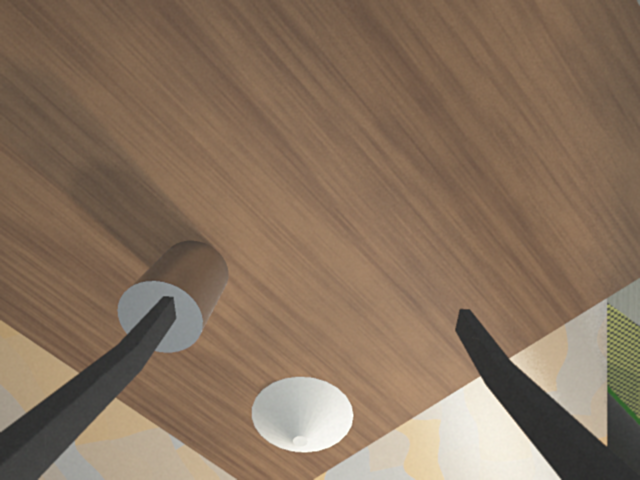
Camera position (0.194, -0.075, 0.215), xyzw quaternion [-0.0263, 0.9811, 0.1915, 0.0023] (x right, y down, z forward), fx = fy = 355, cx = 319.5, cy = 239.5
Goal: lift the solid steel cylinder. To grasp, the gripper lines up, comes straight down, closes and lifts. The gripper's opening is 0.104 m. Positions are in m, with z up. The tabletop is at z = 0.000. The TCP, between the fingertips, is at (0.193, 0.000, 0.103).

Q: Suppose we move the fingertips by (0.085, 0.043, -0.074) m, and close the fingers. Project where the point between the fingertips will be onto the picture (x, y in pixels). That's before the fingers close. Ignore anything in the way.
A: (176, 297)

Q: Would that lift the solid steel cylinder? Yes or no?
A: Yes

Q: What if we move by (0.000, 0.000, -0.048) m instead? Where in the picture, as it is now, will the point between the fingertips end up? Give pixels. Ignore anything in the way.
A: (318, 258)

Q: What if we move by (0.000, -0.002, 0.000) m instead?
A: (316, 309)

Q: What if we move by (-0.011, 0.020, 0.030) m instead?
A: (345, 423)

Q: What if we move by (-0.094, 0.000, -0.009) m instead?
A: (556, 313)

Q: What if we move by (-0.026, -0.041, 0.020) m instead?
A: (415, 233)

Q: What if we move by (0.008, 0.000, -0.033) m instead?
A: (301, 272)

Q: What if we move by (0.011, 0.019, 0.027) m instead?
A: (275, 410)

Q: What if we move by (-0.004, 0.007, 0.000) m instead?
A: (325, 330)
